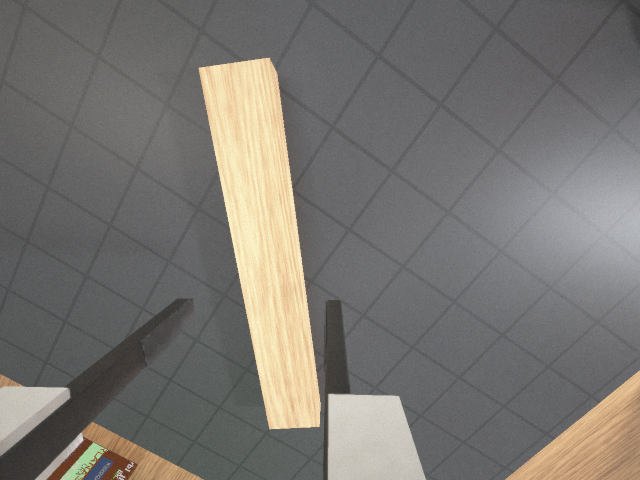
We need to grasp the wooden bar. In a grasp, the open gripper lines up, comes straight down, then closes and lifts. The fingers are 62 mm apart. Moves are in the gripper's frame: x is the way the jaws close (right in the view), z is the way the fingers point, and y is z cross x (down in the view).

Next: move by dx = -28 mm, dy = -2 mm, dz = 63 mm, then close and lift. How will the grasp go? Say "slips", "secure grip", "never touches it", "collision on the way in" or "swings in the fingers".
collision on the way in

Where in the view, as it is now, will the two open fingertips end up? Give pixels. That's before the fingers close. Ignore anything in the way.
(202, 261) and (287, 262)

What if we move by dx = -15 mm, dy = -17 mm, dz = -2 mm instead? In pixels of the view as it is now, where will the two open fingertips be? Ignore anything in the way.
(154, 277) and (291, 278)

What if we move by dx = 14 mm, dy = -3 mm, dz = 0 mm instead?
(222, 303) and (355, 304)

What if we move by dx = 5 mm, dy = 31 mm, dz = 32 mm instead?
(234, 327) and (333, 328)

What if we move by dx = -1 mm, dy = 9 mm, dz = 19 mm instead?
(213, 304) and (324, 306)

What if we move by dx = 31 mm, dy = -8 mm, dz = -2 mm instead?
(257, 295) and (395, 297)

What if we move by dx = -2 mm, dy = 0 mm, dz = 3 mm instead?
(193, 305) and (321, 307)

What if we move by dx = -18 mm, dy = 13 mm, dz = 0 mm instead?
(161, 331) and (288, 333)
